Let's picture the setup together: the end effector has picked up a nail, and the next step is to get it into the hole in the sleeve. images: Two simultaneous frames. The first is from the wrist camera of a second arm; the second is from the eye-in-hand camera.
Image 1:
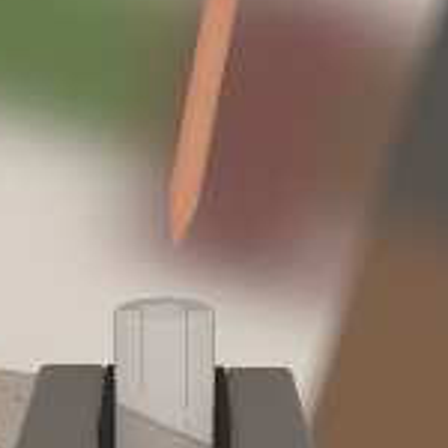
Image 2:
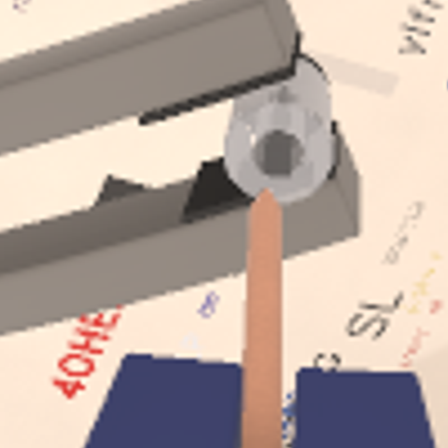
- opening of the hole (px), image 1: (164, 309)
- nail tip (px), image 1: (173, 249)
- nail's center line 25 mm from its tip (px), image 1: (212, 46)
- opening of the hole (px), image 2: (278, 154)
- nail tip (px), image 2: (266, 189)
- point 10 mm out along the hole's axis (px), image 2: (276, 179)
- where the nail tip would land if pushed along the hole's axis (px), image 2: (268, 167)
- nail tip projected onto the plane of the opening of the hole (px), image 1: (173, 312)
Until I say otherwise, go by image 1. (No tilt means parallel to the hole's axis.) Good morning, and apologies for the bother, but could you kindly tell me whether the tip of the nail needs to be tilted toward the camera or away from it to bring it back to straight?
Toward
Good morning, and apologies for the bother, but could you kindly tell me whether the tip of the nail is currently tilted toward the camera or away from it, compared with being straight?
Away
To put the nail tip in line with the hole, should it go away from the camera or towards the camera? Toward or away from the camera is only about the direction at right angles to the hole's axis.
away
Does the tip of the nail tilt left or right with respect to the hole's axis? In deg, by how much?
left, 10 degrees
